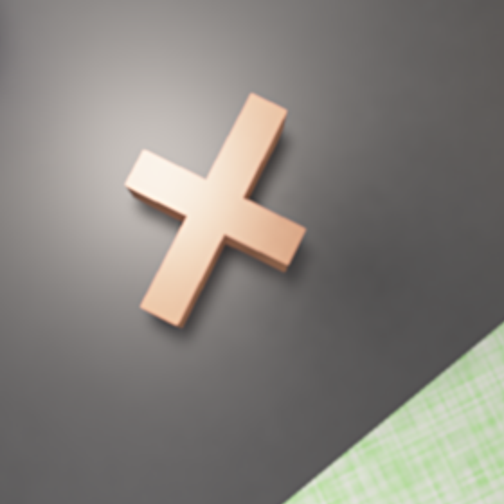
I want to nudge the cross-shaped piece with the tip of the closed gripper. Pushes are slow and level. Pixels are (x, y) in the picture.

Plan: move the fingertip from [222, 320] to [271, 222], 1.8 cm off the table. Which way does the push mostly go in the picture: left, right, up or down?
up

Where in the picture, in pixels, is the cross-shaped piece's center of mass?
[216, 212]

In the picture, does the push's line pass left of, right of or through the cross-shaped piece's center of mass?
Right of it

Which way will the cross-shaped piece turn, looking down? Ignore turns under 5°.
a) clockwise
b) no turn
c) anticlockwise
c
